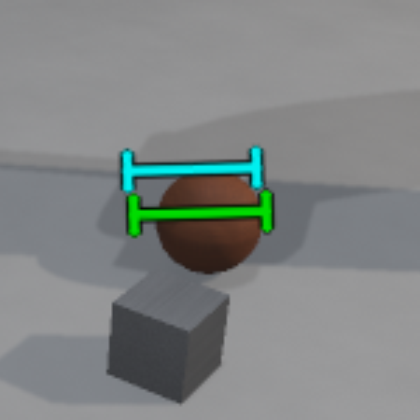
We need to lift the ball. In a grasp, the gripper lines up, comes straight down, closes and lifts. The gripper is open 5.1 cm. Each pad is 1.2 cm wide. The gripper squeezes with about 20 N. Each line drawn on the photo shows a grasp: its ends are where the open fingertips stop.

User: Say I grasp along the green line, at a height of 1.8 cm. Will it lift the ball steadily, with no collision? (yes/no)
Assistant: yes
